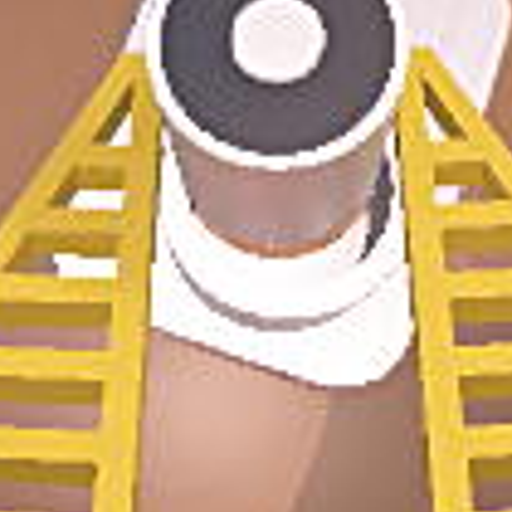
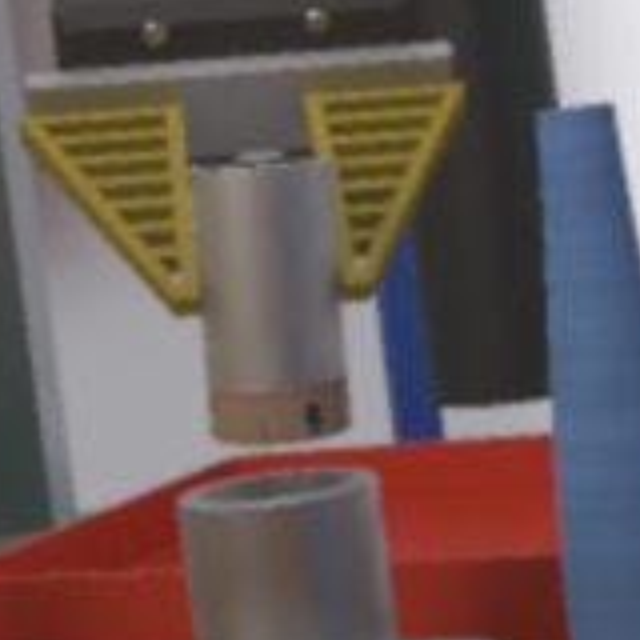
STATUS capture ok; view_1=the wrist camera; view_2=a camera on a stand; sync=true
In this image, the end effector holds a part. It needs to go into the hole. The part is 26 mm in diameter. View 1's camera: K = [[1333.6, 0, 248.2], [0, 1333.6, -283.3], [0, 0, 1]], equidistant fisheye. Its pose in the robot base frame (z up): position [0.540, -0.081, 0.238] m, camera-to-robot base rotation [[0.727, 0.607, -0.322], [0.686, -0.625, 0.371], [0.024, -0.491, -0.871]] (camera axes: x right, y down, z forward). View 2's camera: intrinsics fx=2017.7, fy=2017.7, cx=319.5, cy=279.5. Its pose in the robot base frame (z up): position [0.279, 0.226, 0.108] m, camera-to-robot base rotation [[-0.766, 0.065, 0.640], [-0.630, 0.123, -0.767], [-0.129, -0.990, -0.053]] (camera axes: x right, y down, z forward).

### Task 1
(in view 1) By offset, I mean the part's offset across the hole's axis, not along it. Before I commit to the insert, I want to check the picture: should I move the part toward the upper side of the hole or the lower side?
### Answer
Move it toward the lower side in the picture.

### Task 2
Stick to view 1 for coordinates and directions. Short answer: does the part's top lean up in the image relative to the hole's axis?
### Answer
yes

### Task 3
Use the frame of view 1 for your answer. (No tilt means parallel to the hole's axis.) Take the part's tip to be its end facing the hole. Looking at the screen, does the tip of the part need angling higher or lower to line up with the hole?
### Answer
Higher
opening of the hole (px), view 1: (291, 188)
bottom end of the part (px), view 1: (279, 164)
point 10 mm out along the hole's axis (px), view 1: (295, 176)
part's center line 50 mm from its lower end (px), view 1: (277, 41)
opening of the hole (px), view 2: (276, 486)
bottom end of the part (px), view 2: (281, 432)
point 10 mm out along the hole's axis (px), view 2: (269, 433)
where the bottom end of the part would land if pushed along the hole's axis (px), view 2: (288, 485)
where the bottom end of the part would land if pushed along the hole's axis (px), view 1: (275, 177)

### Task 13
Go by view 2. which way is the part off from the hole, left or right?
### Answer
right

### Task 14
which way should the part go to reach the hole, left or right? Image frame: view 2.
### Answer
left

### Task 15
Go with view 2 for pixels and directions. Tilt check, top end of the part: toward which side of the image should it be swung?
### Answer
Left

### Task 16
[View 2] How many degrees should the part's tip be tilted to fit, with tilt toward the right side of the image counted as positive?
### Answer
3°

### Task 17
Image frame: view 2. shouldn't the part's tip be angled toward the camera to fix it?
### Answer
yes

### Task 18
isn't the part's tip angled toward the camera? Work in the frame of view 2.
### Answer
no
